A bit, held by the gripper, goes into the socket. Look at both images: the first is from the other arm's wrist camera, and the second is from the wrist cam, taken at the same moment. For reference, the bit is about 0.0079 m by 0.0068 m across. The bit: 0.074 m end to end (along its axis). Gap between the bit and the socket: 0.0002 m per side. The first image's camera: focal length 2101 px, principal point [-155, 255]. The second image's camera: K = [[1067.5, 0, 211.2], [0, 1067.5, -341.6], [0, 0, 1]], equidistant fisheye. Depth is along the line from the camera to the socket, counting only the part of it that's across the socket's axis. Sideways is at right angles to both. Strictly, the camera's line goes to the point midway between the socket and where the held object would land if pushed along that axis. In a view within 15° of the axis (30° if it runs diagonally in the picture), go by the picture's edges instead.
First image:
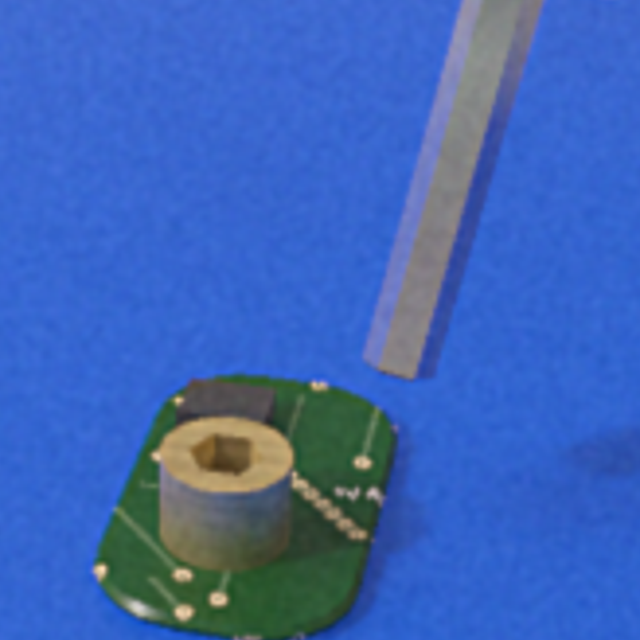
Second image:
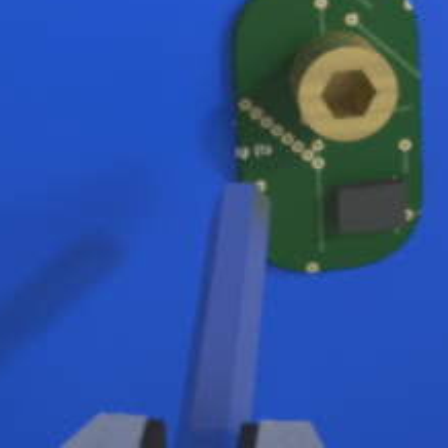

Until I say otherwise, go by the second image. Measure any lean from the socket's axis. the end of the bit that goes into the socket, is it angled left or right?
right

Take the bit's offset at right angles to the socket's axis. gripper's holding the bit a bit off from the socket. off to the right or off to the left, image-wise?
to the left

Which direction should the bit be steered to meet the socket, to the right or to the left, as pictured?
It should be steered to the right.

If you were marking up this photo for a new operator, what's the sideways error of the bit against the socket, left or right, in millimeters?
Left, 19.2 mm

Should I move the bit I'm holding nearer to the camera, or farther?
I should move it nearer.

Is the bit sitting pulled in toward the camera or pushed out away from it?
Pushed out away from the camera, 7.0 mm.

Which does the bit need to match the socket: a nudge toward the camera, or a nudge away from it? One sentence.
It needs a nudge toward the camera.

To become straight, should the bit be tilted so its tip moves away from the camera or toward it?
It should be tilted so its tip moves away from the camera.

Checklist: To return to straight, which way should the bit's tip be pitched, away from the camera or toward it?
The tip should be pitched 17° away from the camera.

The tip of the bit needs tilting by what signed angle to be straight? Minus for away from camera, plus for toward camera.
-17°
